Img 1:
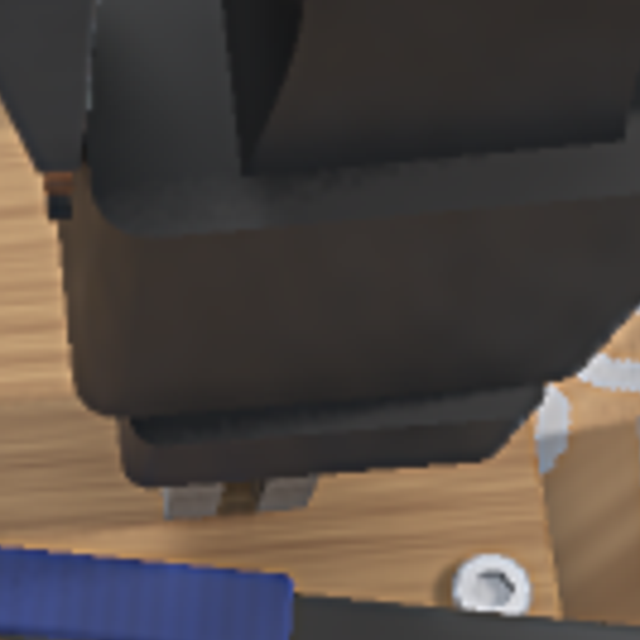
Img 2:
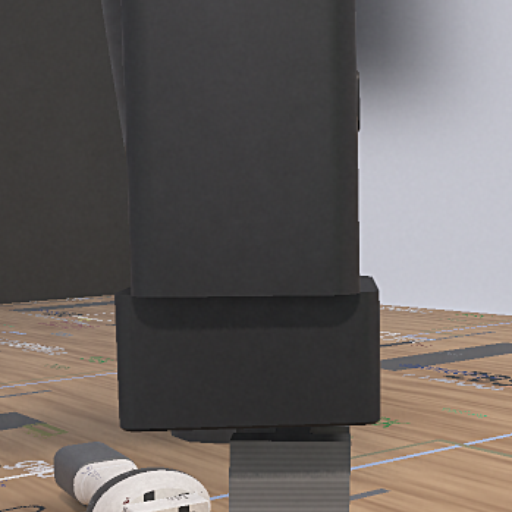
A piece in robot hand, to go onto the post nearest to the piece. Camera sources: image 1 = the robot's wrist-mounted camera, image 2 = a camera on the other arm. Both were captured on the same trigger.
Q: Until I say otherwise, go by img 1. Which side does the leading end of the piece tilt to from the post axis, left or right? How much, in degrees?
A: Left, 1°
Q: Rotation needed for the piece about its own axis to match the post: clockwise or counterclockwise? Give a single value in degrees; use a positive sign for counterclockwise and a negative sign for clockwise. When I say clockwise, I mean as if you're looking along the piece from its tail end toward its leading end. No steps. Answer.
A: 0
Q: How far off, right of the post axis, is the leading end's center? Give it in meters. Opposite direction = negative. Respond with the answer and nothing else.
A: 0.001
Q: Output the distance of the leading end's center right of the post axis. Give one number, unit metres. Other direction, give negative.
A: 0.001
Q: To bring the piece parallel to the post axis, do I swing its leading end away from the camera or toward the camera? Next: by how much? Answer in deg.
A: Toward, 2°
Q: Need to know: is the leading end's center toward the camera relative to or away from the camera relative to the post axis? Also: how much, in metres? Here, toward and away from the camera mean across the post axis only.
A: Toward, 0.003 m
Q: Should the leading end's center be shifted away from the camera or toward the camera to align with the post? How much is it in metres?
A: Away, 0.003 m
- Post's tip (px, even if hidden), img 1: [285, 260]
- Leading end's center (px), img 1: [292, 297]
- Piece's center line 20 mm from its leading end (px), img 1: [334, 193]
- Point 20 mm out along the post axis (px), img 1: [322, 140]
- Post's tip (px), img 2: [292, 429]
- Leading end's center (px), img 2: [259, 406]
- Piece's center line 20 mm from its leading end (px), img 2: [254, 202]
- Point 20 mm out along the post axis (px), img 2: [296, 227]
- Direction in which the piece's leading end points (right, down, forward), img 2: [0.00, 0.99, 0.11]
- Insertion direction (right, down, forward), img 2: [-0.04, 0.99, 0.10]
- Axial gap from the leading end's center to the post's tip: 0.002 m
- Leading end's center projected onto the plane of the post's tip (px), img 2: [259, 429]
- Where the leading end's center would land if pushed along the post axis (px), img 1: [288, 309]
